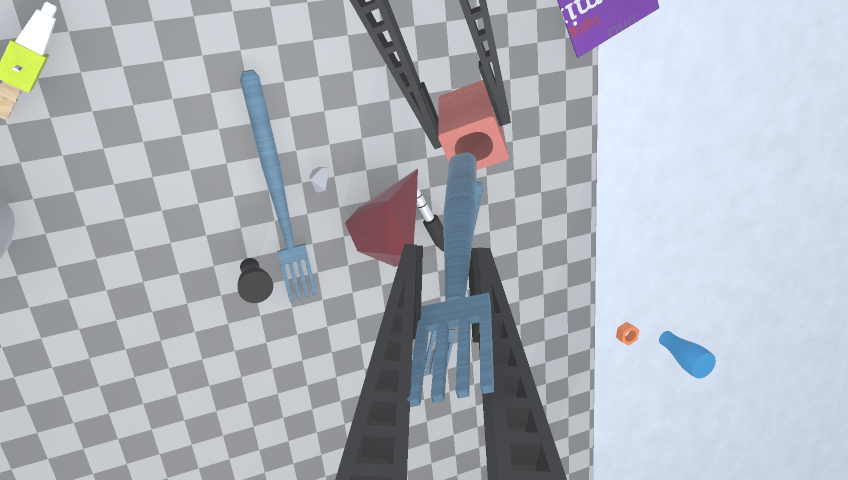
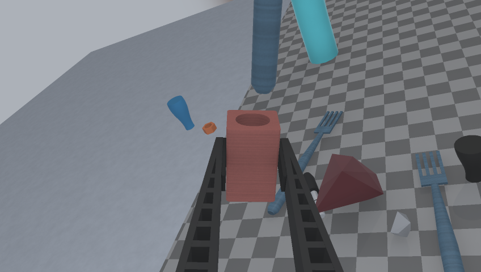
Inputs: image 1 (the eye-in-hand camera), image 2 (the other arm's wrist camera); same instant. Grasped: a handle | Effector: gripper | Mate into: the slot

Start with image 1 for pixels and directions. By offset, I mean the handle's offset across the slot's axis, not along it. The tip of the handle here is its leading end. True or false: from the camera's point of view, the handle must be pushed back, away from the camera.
True
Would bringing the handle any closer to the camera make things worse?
Yes
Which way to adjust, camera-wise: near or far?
Far.
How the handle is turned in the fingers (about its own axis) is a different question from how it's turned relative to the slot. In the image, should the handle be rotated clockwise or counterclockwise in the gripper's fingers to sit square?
clockwise
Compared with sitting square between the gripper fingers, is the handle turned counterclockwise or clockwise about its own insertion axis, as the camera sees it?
Counterclockwise
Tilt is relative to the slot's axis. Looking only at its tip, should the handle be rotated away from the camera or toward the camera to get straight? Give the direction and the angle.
Toward the camera, 10°
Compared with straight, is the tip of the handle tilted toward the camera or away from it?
The tip is tilted 10° away from the camera.
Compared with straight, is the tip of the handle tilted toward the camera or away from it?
The tip is tilted 10° away from the camera.
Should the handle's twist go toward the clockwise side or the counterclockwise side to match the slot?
counterclockwise
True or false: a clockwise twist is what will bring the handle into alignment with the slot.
False
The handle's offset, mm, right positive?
-5.1 mm
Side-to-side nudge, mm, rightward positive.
5.1 mm
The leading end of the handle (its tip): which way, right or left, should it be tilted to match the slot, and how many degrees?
Left, 2°
